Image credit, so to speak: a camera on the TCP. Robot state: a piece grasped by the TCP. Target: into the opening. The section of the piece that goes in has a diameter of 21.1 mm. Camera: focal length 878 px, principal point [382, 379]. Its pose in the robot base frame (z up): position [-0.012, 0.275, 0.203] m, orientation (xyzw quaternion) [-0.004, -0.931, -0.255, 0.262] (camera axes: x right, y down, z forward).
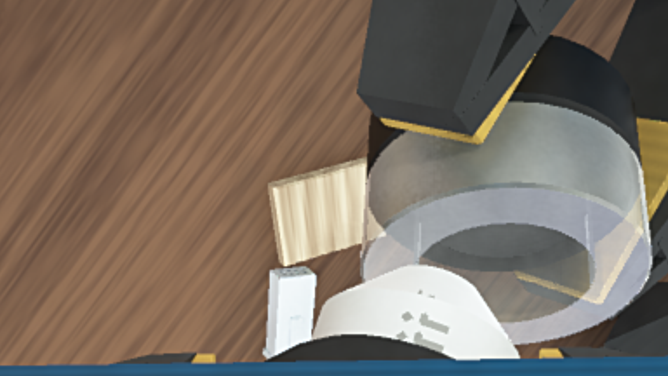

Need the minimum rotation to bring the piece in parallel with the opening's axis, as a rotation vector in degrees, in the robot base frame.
[8, -11, 4]
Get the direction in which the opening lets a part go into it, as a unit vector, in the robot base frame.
[-0.38, -0.57, -0.73]
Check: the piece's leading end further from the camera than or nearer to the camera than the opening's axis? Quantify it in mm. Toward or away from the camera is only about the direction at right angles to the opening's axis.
nearer, 13.2 mm
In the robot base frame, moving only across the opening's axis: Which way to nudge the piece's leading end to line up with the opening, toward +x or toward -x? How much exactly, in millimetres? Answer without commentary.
-x, 12.2 mm
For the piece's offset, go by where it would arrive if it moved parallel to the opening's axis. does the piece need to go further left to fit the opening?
no
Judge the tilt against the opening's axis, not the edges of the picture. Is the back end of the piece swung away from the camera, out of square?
Yes
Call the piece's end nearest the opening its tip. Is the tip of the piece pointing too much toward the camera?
Yes
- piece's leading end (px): [434, 291]
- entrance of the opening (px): [503, 277]
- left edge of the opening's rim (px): [413, 279]
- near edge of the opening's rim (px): [506, 223]
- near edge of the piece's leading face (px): [432, 266]
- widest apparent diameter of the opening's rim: 182 px
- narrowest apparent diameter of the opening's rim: 100 px
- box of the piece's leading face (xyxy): [390, 265, 480, 315]
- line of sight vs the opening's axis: 57°
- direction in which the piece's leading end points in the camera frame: [0.28, -0.89, 0.37]
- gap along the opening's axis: 10.2 mm
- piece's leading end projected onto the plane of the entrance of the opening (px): [436, 212]
